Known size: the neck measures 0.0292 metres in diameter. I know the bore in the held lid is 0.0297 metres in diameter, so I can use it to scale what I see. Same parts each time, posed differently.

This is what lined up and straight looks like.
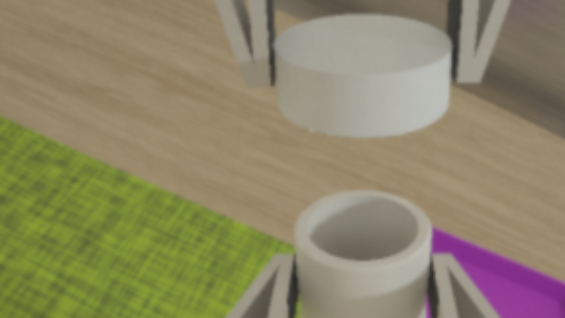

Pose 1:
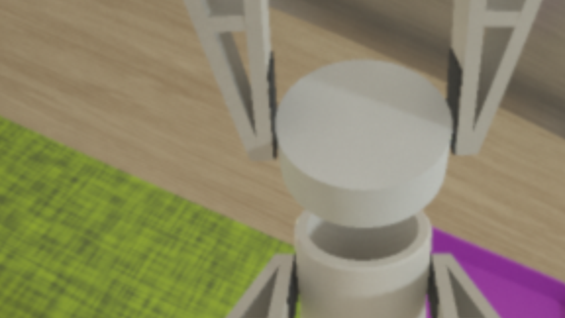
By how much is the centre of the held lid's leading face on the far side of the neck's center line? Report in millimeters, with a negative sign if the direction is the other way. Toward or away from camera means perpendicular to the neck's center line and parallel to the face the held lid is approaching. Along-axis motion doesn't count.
-2.1
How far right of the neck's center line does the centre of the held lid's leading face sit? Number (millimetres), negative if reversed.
+0.1
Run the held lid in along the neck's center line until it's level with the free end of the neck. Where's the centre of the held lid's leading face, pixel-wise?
(363, 231)
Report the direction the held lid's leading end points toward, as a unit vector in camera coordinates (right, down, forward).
[-0.01, 0.56, 0.83]

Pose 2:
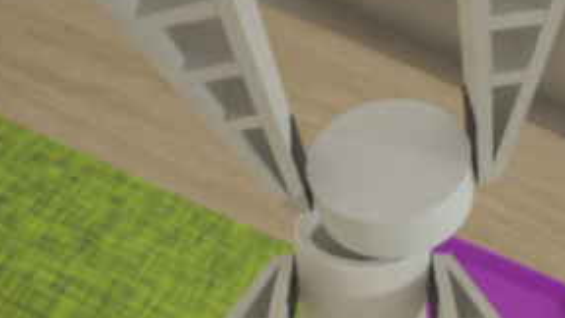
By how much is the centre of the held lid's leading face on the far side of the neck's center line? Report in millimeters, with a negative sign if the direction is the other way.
+0.9
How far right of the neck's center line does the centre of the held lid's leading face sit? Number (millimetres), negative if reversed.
+6.6
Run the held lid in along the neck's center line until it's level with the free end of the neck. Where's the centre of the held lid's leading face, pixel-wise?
(393, 224)
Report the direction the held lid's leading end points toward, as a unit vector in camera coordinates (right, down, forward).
[0.16, 0.60, 0.78]

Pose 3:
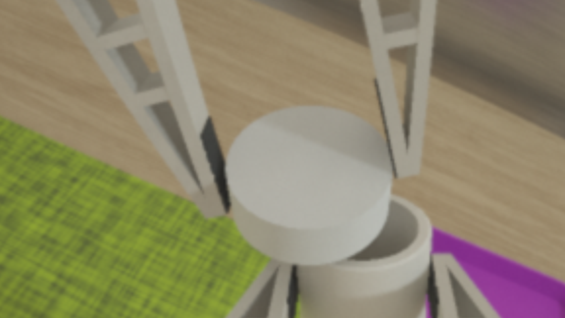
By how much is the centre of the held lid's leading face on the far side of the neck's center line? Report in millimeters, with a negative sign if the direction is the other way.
-0.4
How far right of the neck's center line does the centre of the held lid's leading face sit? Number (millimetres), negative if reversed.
-10.9
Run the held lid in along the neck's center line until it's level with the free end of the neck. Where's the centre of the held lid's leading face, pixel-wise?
(311, 228)
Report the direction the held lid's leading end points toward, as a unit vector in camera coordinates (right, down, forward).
[-0.05, 0.61, 0.79]

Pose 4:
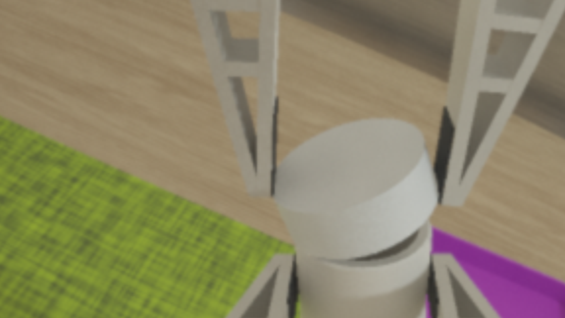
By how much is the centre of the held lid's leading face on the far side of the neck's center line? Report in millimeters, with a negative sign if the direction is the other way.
-0.2
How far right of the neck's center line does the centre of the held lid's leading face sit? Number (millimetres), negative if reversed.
+0.1
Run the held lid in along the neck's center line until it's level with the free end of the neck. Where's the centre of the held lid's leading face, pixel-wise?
(363, 226)
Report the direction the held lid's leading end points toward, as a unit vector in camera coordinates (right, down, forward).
[0.29, 0.77, 0.57]

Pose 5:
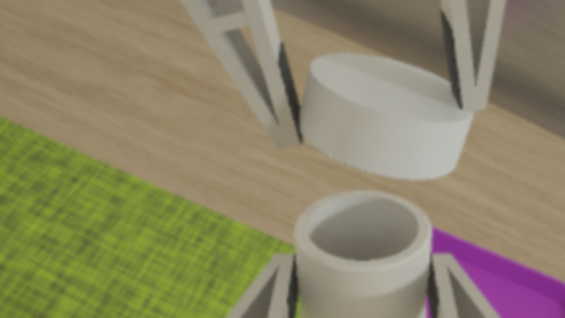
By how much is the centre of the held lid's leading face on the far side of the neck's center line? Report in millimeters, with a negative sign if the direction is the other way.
+0.9
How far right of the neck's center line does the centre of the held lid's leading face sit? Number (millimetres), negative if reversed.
+3.0
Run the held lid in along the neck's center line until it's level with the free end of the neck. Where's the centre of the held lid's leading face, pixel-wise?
(377, 223)
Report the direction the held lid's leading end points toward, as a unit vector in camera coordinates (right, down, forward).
[-0.24, 0.83, 0.50]

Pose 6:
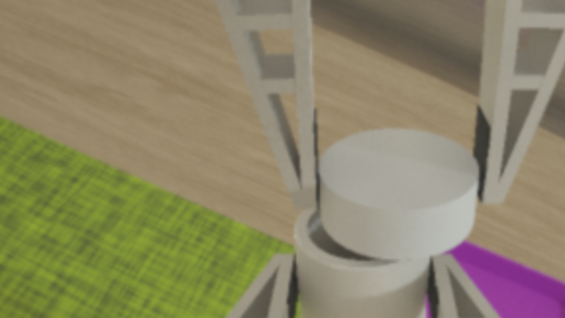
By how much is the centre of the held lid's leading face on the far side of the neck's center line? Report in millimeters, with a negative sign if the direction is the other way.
+0.7
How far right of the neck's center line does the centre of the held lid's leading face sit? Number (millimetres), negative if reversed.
+7.2
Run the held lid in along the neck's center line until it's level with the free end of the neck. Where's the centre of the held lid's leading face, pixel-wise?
(396, 224)
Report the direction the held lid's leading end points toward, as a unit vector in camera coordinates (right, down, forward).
[0.00, 0.82, 0.57]

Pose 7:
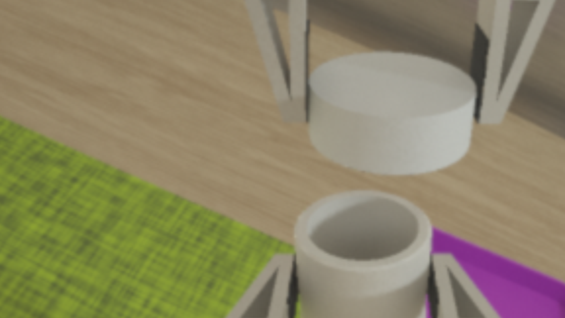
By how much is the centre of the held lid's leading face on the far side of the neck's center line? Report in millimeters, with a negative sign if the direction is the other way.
+4.0
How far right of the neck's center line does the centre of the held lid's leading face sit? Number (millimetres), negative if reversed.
+5.3
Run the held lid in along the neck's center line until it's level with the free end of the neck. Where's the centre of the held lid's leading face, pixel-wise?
(387, 215)
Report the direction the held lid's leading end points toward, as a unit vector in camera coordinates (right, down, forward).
[-0.03, 0.82, 0.57]
